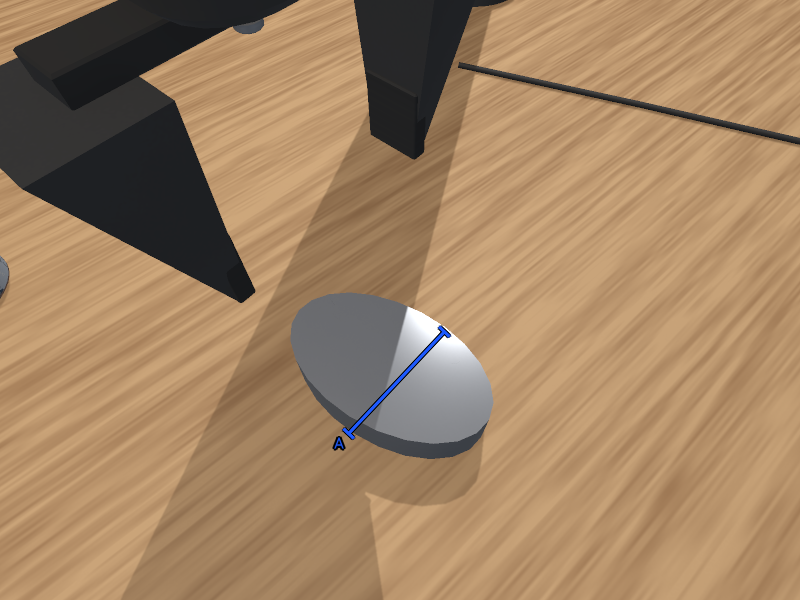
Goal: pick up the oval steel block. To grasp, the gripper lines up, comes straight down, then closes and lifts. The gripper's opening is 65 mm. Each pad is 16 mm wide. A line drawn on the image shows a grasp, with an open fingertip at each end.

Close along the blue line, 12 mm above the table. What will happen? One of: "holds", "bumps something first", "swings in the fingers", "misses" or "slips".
holds
